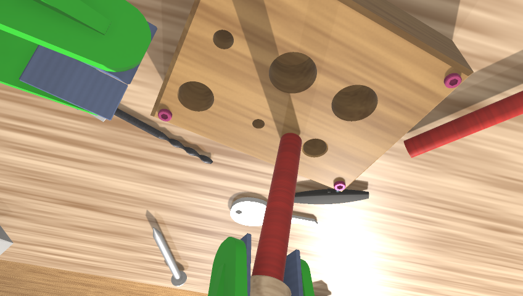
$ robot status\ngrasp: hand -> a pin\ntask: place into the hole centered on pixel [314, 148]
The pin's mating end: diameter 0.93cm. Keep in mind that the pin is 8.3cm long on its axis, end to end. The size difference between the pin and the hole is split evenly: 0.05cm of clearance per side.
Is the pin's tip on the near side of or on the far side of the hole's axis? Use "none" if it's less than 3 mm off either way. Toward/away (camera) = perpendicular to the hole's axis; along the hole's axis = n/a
Near side
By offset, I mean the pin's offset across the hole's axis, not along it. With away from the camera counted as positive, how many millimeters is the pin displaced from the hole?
-6 mm
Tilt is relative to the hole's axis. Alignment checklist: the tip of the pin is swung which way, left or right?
right
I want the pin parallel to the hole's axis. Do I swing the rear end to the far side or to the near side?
Far side
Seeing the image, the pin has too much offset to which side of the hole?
The left
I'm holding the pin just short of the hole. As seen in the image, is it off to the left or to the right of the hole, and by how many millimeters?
To the left, 10 mm
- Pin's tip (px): [291, 141]
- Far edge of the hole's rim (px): [315, 156]
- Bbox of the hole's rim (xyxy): [303, 139, 326, 156]
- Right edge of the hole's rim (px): [326, 147]
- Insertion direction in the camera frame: [0.05, -0.69, 0.72]
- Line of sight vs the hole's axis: 44°
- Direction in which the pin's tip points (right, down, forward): [0.17, -0.63, 0.76]
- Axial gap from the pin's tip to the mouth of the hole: 2 mm
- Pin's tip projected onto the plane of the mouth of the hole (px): [291, 139]
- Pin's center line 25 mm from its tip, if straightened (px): [291, 186]
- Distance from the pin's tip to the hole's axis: 12 mm
